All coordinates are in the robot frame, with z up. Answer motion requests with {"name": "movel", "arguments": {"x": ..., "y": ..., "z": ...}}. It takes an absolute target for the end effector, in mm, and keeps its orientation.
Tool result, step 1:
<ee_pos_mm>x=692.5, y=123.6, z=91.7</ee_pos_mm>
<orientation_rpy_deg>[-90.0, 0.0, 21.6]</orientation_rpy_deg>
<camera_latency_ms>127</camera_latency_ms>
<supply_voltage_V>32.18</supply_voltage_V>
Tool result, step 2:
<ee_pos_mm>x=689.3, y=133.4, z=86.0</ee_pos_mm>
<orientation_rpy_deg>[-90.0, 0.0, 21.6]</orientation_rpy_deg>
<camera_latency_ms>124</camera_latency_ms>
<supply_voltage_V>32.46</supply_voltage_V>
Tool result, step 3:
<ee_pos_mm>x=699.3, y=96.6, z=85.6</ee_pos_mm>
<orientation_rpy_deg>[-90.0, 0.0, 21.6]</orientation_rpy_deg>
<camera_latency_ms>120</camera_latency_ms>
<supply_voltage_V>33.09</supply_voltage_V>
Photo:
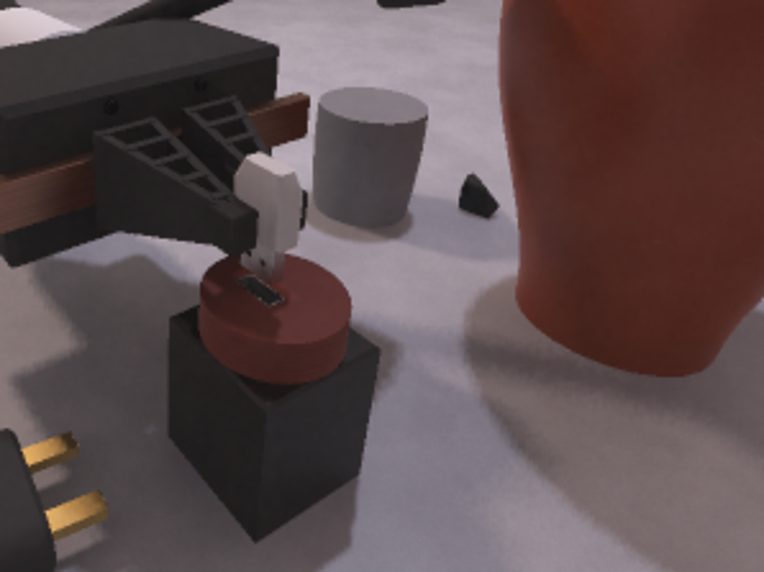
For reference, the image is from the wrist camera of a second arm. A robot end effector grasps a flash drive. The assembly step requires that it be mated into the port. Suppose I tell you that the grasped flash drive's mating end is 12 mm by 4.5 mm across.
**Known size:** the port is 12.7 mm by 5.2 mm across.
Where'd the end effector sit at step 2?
x=689.3, y=133.4, z=86.0

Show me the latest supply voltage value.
33.09 V

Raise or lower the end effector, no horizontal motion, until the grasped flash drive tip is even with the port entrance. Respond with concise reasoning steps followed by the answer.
Now at x=699.3, y=96.6, z=85.6
Move by x=0.0, y=0.0, z=-5.8
x: 699.3 + 0.0 = 699.3
y: 96.6 + 0.0 = 96.6
z: 85.6 - 5.8 = 79.8
=> {"name": "movel", "arguments": {"x": 699.3, "y": 96.6, "z": 79.8}}

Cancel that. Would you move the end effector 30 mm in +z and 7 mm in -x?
{"name": "movel", "arguments": {"x": 692.3, "y": 96.6, "z": 115.6}}
